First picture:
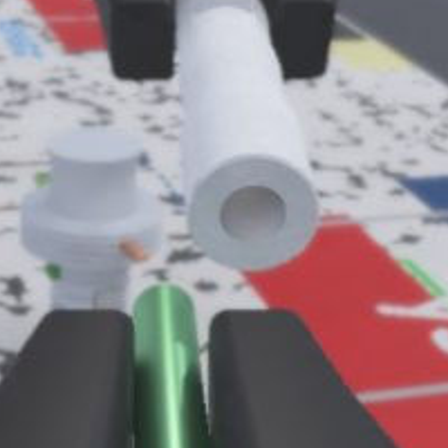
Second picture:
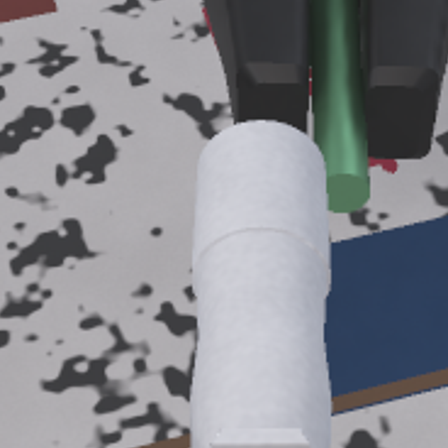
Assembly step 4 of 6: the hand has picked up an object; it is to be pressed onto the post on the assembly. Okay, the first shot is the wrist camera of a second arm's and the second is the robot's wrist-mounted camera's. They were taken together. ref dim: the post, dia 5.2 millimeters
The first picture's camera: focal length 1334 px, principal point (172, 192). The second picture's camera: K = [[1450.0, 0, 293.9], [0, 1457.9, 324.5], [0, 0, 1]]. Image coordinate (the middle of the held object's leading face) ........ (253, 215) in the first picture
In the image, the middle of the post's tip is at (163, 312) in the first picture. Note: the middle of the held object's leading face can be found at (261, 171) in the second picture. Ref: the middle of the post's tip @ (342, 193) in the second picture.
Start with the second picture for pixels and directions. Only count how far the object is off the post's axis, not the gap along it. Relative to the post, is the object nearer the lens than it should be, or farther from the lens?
Nearer
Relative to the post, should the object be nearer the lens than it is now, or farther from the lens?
Farther
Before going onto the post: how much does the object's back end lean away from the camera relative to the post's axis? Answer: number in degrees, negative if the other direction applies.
-6
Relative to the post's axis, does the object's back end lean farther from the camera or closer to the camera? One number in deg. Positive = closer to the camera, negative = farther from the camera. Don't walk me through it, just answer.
6
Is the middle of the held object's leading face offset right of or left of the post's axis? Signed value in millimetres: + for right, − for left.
-7.4
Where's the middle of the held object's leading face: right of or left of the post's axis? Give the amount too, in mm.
left, 7.4 mm
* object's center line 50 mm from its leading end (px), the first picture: (216, 5)
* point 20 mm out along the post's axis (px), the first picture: (157, 216)
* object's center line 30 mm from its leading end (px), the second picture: (260, 424)
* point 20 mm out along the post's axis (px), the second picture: (351, 361)
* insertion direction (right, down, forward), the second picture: [-0.01, -0.77, 0.64]
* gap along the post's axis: 4.1 mm
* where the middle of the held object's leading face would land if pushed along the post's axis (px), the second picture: (261, 139)
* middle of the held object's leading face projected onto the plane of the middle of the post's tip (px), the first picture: (257, 235)
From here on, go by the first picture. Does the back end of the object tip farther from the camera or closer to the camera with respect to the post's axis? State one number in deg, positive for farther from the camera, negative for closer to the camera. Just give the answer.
-6
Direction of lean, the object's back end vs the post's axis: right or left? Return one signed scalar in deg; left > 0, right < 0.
-1
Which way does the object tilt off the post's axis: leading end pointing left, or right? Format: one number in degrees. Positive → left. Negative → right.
1
